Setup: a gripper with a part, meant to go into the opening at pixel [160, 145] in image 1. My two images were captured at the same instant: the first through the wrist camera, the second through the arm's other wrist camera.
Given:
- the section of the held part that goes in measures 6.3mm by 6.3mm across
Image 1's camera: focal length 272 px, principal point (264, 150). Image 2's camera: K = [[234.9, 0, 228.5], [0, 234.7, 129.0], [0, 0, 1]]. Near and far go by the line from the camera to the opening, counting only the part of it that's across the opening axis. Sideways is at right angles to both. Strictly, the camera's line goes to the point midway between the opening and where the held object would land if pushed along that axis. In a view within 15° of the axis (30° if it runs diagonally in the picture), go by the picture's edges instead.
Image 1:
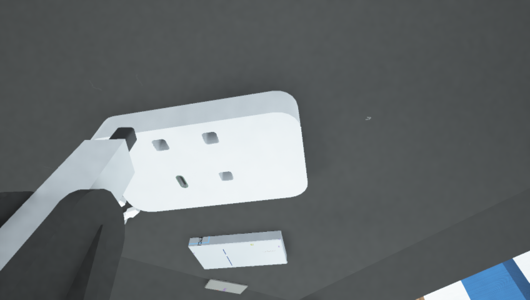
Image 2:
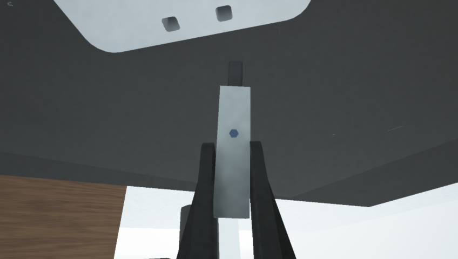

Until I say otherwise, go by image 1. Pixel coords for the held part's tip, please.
(127, 134)

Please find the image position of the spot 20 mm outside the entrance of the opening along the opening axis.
(146, 178)

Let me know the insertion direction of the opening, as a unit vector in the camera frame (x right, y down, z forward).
[0.01, -0.67, 0.74]

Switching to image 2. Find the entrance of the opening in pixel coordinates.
(224, 13)

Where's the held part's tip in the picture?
(235, 64)

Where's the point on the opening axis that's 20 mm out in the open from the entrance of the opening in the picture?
(226, 44)

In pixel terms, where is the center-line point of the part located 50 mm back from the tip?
(231, 174)

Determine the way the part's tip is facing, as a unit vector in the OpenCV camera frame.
[0.04, -0.93, 0.37]

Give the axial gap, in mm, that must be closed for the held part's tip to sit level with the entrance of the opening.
12.8 mm

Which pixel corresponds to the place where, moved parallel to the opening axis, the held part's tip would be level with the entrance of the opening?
(233, 46)

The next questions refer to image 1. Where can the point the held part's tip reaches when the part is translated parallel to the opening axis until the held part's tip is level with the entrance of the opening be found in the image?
(139, 114)

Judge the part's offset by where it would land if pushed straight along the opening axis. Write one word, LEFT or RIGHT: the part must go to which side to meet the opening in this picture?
RIGHT

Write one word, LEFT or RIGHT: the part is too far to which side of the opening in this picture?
LEFT

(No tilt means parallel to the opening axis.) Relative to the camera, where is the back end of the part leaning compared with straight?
Toward the camera

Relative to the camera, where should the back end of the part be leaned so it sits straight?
Away from the camera

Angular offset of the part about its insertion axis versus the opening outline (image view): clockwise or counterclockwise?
clockwise

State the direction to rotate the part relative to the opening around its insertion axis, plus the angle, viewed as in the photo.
counterclockwise, 12°

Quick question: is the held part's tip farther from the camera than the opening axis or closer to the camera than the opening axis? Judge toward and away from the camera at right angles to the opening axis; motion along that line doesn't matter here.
closer

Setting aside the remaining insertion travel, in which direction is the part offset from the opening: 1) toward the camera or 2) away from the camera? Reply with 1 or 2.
1

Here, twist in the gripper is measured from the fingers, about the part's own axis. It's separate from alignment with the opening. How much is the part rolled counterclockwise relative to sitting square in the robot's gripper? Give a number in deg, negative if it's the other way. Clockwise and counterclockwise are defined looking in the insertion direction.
-3
